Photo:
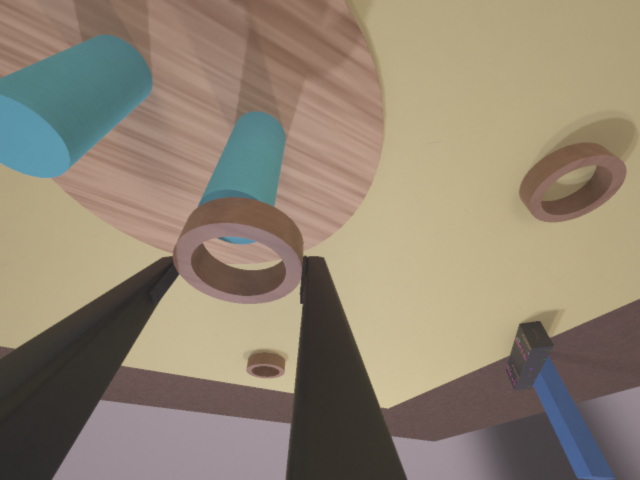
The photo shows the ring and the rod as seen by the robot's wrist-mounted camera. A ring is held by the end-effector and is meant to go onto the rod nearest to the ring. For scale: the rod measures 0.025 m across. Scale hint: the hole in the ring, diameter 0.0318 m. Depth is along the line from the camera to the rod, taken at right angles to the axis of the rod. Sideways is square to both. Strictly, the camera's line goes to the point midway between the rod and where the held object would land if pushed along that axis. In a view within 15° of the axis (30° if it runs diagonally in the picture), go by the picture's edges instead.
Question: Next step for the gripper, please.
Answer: Move the ring 5.8 mm left and 10.2 mm towards the camera. Then slide it straight on.

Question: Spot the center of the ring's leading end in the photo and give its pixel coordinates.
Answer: (245, 243)

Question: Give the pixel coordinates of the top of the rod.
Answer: (234, 219)

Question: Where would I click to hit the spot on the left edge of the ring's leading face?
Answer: (185, 227)

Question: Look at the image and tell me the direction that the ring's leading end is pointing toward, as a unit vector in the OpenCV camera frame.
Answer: [0.00, -0.71, 0.70]

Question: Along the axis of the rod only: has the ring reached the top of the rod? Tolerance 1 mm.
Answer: Yes

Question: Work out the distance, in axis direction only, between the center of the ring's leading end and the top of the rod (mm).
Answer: 0.2

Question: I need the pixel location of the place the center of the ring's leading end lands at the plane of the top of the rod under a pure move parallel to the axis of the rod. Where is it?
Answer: (246, 242)

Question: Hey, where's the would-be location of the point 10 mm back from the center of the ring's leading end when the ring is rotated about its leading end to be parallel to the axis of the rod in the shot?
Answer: (240, 263)
